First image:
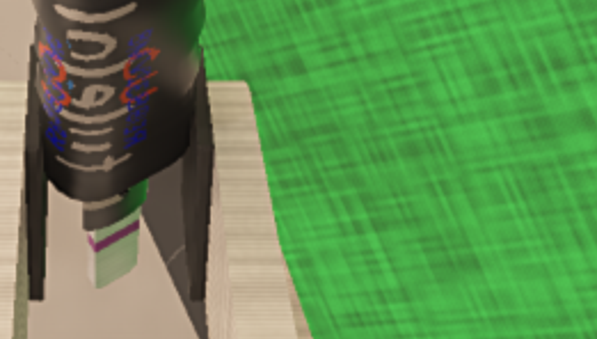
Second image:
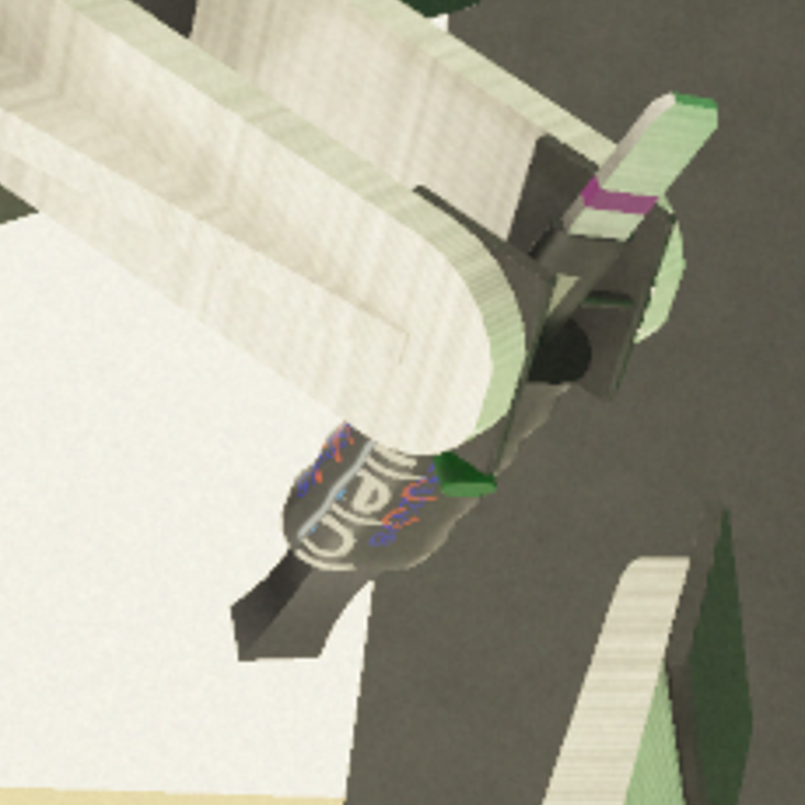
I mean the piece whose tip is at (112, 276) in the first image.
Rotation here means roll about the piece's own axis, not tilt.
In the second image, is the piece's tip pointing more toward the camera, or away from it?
toward
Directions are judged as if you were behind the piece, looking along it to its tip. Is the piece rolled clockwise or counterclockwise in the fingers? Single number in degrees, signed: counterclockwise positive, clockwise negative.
+30
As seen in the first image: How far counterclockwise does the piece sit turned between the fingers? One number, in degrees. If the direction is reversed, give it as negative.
+30
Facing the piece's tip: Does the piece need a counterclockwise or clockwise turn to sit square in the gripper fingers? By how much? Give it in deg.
counterclockwise, 30 degrees
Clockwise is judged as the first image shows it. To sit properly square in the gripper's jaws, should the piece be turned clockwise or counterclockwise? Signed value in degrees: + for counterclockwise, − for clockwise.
-30
